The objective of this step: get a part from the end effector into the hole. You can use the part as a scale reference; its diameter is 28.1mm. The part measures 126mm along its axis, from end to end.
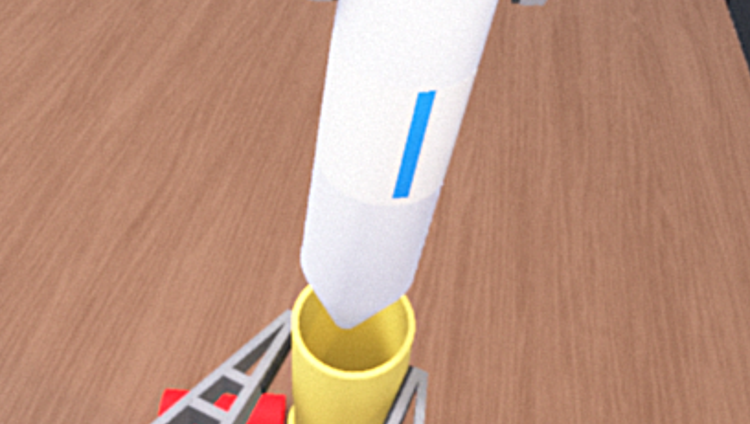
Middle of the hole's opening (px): (353, 320)
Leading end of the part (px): (346, 316)
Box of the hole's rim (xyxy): [297, 273, 408, 372]
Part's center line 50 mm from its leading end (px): (373, 193)
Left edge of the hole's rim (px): (297, 316)
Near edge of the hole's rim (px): (349, 372)
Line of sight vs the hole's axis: 32°
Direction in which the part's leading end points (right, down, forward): [-0.15, 0.76, 0.64]
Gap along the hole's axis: 2.3 mm
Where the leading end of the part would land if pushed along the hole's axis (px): (345, 321)

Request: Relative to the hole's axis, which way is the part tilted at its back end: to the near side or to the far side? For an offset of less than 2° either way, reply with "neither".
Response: neither

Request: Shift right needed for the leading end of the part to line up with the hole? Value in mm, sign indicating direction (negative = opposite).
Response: +2.0

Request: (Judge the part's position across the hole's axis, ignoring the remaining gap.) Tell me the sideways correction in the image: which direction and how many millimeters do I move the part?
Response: Right, 2.0 mm

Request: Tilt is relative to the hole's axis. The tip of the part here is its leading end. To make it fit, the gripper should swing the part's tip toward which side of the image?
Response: Right

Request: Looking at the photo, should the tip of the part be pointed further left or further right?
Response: It should be pointed further right.
